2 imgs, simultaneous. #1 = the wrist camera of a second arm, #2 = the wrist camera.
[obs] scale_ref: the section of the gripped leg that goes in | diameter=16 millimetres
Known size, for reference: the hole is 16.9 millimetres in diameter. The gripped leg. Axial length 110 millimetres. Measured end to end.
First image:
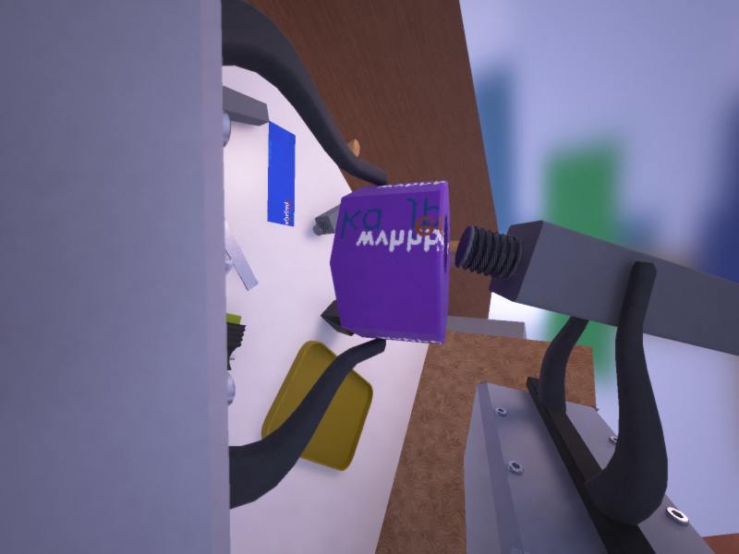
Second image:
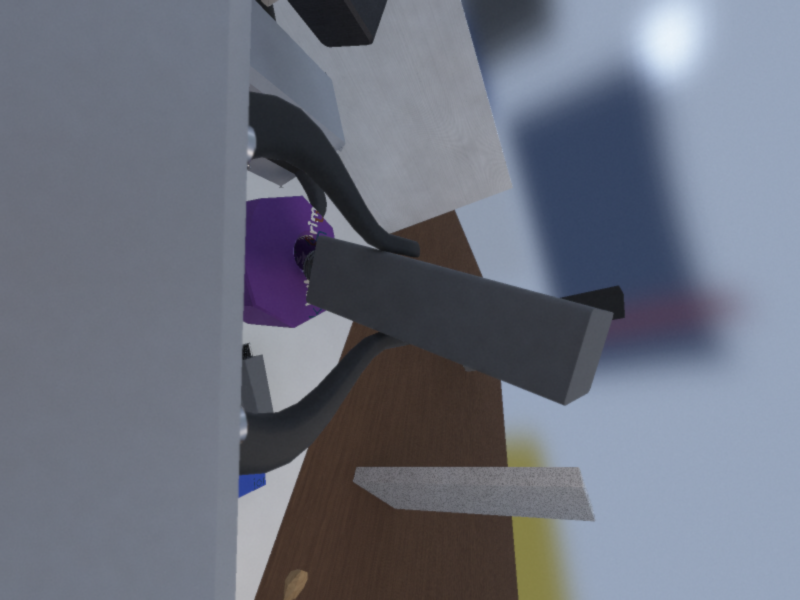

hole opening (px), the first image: (445, 244)
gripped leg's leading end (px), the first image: (462, 246)
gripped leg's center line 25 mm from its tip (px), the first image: (532, 265)
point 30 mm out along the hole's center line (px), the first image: (546, 243)
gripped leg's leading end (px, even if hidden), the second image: (318, 266)
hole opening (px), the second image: (311, 253)
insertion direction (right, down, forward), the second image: [-0.88, -0.02, 0.47]
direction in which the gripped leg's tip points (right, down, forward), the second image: [-0.69, -0.24, 0.69]
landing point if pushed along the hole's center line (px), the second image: (309, 266)
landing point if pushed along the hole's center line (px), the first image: (446, 246)
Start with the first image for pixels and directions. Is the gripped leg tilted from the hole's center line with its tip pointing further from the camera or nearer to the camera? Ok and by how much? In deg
13.2° nearer
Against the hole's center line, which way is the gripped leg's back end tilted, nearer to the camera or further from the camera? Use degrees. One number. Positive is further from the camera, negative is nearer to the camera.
13.2
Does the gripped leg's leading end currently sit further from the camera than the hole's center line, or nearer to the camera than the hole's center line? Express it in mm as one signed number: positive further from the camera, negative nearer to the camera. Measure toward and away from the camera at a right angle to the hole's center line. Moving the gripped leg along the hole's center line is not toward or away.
6
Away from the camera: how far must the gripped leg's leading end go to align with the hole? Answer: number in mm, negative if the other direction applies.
-6
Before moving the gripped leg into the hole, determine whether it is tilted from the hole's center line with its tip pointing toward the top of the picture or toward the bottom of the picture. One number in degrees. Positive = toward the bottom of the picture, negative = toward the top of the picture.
-16.3
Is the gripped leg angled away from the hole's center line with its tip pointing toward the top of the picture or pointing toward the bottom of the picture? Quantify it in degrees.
16.3° up
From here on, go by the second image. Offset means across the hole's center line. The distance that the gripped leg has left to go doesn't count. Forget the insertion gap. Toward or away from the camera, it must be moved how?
Away from the camera
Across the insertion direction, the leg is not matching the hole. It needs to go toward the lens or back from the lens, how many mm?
Back from the lens, 1 mm.
